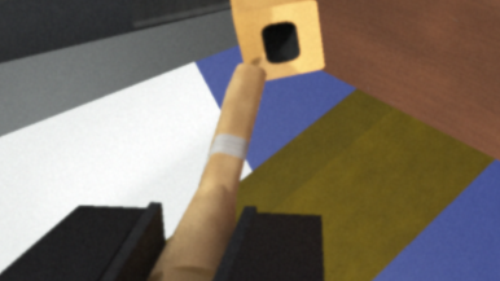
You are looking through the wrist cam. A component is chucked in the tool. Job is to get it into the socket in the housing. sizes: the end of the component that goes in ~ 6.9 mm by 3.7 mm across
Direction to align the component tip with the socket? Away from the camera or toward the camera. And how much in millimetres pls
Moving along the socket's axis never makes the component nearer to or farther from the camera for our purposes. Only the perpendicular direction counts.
toward, 3.3 mm
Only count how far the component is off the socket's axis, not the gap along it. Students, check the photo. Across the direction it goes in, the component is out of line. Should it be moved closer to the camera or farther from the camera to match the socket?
Closer
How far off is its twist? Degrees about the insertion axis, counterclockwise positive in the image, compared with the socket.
-24
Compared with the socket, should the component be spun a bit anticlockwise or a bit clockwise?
anticlockwise
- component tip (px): (247, 80)
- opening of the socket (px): (281, 43)
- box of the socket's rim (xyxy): [260, 21, 300, 63]
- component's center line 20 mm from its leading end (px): (204, 235)
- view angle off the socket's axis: 48 degrees
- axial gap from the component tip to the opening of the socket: 2.1 mm
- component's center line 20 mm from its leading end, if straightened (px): (266, 229)
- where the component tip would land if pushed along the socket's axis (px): (245, 67)
